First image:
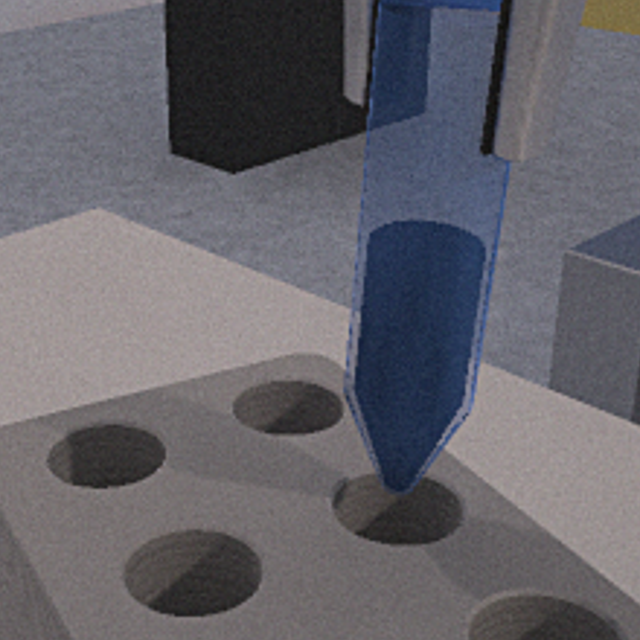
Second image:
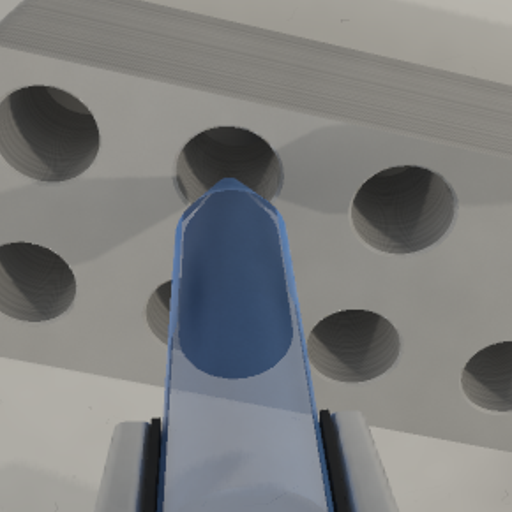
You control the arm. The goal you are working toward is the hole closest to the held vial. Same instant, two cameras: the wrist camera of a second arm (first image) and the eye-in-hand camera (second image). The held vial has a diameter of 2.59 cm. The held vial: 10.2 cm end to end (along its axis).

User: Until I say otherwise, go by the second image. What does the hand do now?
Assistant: Swing the held vial's rear end 4.8° left, pivoting on its tip. Shift the held vial 1 mm closer to the camera. Then slide it straight in.
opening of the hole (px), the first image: (397, 503)
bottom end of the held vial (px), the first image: (396, 486)
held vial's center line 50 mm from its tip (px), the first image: (422, 277)
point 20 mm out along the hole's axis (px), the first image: (401, 423)
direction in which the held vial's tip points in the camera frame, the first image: [-0.02, 0.87, 0.50]
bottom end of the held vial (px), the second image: (228, 188)
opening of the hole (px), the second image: (227, 175)
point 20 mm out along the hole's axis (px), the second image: (223, 214)
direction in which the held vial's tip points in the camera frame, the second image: [-0.07, -0.44, 0.90]
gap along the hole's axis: 5 mm
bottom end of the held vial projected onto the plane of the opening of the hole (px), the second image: (229, 178)
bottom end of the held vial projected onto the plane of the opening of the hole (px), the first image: (395, 506)
